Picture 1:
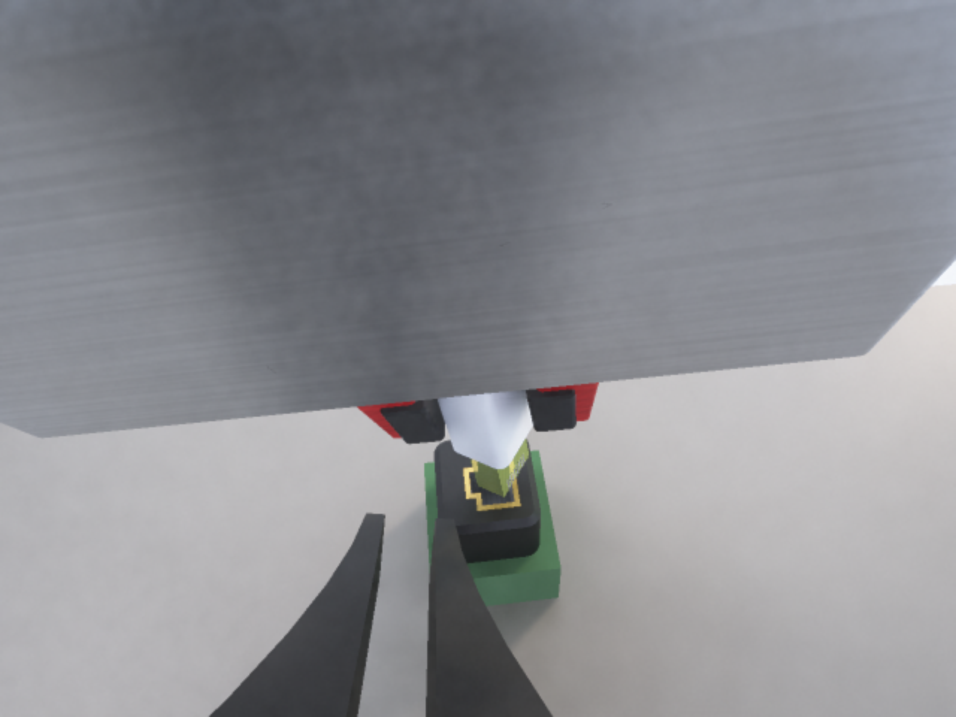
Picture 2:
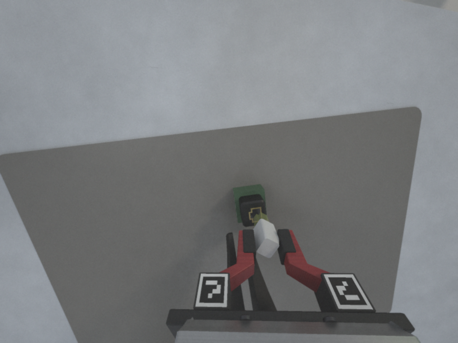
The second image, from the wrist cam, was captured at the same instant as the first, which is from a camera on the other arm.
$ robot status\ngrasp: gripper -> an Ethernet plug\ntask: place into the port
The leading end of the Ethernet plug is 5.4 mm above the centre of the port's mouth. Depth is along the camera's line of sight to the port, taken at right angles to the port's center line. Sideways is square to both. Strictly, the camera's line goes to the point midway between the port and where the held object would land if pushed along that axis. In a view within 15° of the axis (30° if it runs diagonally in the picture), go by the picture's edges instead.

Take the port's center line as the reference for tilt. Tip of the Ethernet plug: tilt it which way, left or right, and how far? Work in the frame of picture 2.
5° to the left
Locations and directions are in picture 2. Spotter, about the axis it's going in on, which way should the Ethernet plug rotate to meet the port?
Counterclockwise
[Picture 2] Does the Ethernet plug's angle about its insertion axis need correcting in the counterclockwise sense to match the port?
Yes.
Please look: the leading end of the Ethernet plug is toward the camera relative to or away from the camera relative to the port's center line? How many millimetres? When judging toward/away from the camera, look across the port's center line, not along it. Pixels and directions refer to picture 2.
Away, 1.7 mm
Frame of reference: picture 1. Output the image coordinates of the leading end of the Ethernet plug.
(503, 470)
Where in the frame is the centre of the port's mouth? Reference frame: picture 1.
(495, 480)
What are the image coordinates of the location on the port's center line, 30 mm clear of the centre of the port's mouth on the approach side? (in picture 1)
(489, 400)
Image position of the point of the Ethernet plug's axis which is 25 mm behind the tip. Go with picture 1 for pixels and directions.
(488, 404)
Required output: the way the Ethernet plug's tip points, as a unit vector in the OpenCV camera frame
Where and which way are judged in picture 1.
[0.15, 0.64, 0.75]
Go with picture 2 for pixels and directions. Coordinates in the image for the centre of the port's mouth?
(256, 214)
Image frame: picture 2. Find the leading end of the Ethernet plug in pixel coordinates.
(260, 218)
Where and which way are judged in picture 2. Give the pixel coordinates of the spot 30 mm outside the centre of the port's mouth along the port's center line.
(265, 234)
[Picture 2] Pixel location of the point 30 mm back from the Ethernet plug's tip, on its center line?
(265, 240)
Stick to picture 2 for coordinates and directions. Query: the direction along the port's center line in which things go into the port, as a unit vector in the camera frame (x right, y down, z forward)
[-0.05, -0.23, 0.97]
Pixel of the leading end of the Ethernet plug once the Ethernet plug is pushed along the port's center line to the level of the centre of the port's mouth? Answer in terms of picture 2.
(258, 215)
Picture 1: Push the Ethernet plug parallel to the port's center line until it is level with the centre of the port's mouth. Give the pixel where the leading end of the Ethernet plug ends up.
(504, 483)
